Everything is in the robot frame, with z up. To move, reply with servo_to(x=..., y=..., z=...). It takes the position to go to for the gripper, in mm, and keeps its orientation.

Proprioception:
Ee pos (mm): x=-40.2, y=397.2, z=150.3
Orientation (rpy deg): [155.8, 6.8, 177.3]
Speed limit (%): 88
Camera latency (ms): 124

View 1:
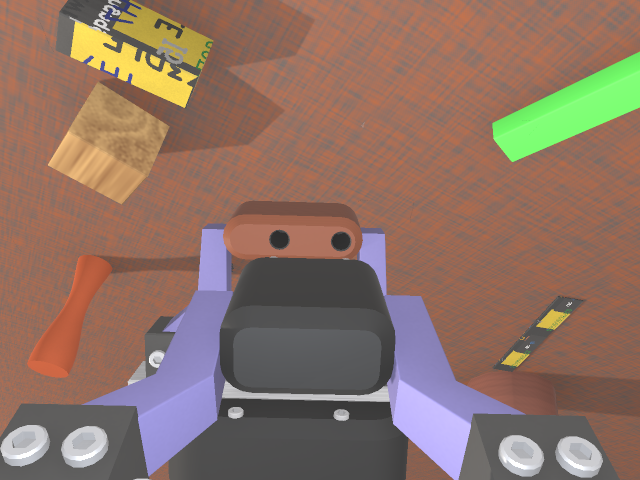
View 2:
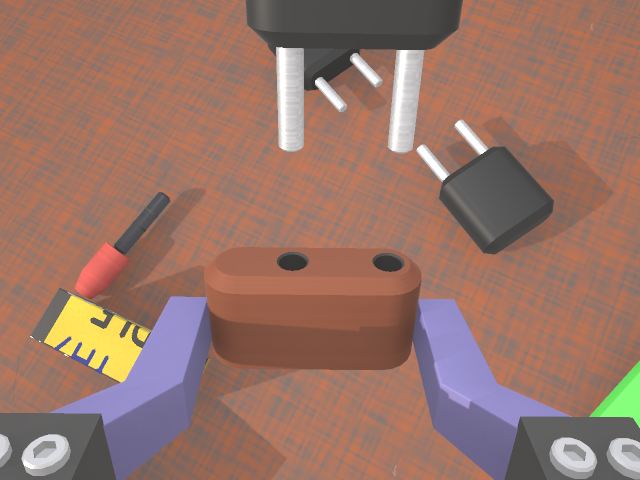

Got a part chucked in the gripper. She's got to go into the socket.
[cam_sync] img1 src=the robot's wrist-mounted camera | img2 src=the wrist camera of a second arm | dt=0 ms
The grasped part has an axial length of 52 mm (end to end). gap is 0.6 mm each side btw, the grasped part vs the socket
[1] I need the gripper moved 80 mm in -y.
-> servo_to(x=-40.2, y=317.2, z=150.3)
